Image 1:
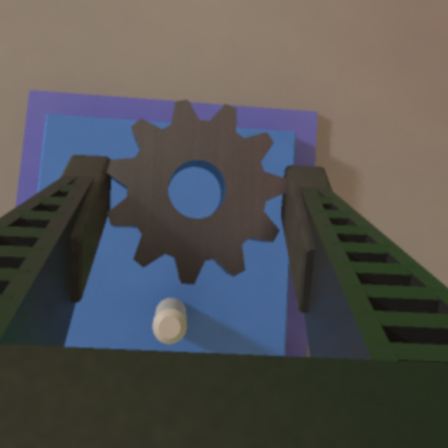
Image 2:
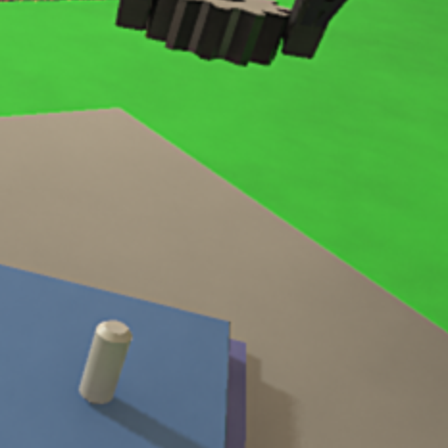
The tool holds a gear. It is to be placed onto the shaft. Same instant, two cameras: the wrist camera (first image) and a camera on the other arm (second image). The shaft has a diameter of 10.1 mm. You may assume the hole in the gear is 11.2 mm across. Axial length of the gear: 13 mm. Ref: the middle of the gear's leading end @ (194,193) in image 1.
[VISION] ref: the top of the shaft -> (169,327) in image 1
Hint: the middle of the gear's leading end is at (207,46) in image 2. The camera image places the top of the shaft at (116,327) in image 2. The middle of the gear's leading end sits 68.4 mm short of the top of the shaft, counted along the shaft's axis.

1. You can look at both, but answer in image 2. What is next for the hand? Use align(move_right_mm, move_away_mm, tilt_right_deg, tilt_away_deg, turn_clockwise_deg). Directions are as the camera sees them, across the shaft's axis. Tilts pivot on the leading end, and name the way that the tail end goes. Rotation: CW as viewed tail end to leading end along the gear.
align(-1.5, -39.3, -1, -4, 0)
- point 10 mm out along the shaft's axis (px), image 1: (169,334)
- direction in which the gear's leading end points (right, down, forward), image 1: [-0.08, 0.25, 0.97]
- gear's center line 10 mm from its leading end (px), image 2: (220,7)
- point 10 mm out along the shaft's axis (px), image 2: (125,297)
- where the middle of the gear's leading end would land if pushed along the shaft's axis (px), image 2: (140,264)
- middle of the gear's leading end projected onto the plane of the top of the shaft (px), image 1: (190,193)
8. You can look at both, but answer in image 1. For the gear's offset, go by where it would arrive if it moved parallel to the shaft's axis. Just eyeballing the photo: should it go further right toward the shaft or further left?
It should go further left.
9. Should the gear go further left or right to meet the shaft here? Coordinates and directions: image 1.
left
